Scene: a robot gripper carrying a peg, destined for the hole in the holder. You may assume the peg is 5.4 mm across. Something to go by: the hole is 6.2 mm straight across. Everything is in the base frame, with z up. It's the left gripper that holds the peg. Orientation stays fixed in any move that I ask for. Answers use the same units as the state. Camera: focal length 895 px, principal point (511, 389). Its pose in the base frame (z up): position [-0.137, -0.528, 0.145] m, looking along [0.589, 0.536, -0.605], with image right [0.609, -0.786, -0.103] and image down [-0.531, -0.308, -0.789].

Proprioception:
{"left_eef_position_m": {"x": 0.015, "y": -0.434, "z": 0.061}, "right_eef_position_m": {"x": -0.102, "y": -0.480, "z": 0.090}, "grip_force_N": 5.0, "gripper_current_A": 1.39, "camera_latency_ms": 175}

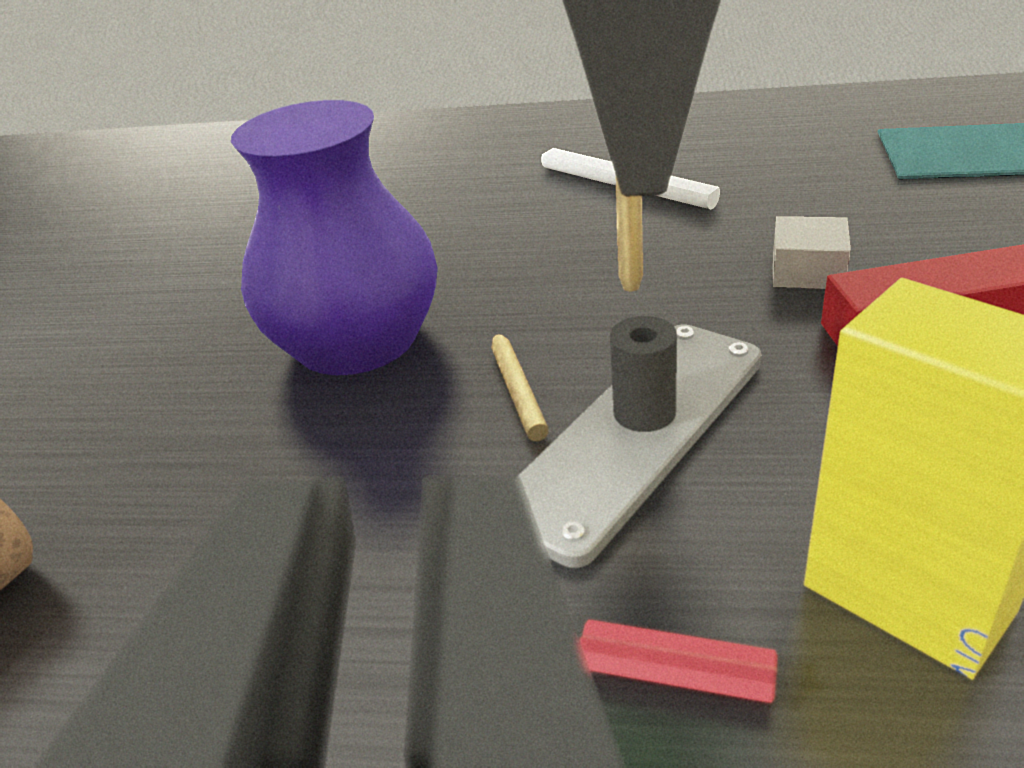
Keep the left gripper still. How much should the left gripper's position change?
{"x": 0.000, "y": 0.000, "z": 0.000}
